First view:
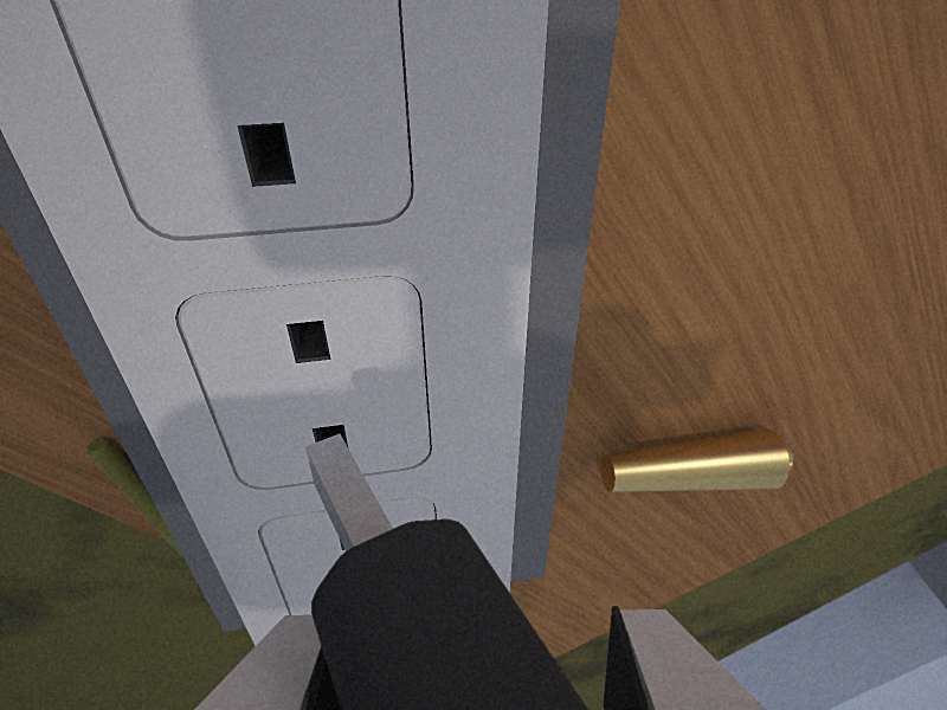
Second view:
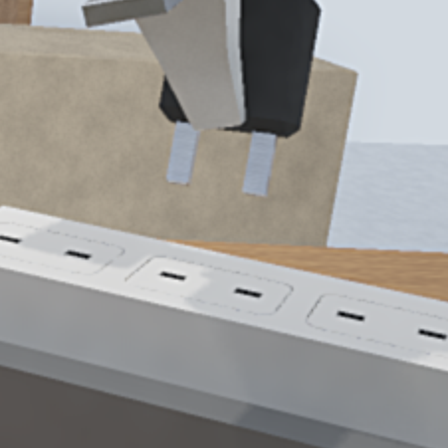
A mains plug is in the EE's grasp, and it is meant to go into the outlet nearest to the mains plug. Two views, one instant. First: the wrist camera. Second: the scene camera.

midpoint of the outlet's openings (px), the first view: [321, 395]
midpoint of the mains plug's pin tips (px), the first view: [338, 518]
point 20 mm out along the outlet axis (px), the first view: [319, 495]
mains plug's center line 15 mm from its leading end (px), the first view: [385, 615]
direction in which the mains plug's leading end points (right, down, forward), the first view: [-0.50, -0.51, 0.69]
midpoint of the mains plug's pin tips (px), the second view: [215, 189]
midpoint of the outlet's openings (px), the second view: [210, 284]
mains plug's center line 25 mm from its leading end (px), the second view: [231, 102]
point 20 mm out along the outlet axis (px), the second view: [221, 216]
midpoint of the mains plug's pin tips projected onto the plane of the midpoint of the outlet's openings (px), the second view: [201, 279]
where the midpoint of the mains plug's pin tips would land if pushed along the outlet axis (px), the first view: [337, 378]

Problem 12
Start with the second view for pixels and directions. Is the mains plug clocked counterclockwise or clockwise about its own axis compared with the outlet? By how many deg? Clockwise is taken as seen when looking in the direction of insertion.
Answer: 1° clockwise

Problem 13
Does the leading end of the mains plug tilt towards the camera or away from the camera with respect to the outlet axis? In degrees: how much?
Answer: 20° towards

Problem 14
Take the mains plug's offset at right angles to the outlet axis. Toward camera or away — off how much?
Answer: 3.6 mm away from the camera.

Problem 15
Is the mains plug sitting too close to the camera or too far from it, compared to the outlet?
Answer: Too far

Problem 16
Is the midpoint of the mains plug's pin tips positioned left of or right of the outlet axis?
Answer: left

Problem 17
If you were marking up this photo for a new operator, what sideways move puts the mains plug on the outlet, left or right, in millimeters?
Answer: Right, 2.6 mm

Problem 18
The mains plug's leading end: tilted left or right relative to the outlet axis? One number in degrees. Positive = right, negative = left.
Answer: -1
